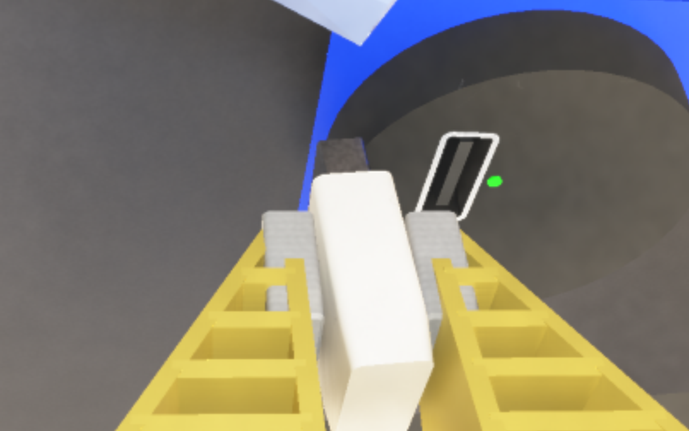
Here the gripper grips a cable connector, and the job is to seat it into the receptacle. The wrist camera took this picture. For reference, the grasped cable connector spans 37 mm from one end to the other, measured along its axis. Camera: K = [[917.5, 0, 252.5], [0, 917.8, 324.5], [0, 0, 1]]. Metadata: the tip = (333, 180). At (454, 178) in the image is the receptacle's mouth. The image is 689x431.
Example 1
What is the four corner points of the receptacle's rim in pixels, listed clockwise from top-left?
(447, 135), (494, 137), (460, 217), (418, 216)

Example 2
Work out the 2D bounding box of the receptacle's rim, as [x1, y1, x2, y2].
[418, 135, 494, 217]

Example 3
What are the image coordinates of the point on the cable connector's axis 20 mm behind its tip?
(356, 293)

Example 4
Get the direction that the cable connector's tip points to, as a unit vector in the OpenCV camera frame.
[-0.12, -0.85, 0.52]

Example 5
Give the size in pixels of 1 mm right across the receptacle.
6.7

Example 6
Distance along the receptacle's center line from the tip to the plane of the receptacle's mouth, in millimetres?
2.9 mm

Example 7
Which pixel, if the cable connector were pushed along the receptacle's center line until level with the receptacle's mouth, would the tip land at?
(331, 165)

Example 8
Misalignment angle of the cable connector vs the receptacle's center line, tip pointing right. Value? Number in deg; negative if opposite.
-5

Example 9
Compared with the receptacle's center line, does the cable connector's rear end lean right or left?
right

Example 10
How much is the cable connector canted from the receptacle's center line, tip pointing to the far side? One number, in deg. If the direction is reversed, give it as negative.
-2

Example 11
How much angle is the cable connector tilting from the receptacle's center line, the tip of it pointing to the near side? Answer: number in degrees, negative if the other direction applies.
2

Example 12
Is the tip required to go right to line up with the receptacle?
yes

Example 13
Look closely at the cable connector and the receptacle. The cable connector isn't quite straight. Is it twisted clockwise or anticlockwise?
anticlockwise

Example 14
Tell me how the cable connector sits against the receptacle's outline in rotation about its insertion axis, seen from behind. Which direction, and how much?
Counterclockwise, 2 degrees

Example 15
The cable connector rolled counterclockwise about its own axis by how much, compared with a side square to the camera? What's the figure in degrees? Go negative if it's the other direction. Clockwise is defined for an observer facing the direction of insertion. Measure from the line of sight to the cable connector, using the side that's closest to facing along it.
-14

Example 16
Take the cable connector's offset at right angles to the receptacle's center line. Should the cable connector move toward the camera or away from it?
away

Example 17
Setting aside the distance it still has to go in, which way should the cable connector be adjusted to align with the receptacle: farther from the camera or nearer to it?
Farther

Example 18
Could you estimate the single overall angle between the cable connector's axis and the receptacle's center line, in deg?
5°
